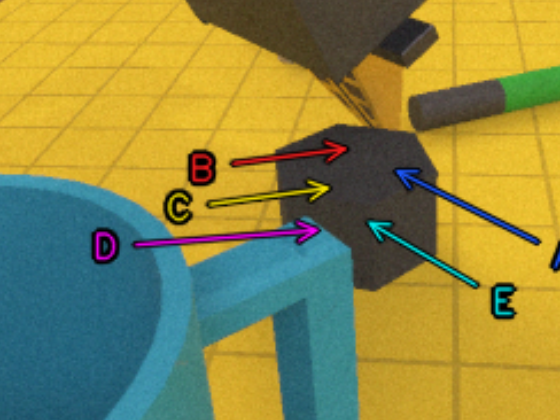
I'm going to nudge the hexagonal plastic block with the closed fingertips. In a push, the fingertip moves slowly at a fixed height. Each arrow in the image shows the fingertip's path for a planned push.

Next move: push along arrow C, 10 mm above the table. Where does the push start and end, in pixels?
From (209, 204) to (327, 188)

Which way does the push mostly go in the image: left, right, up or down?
right

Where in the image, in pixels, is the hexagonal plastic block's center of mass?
(355, 202)

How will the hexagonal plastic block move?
It slides, and turns clockwise by about 20° (seen from above).
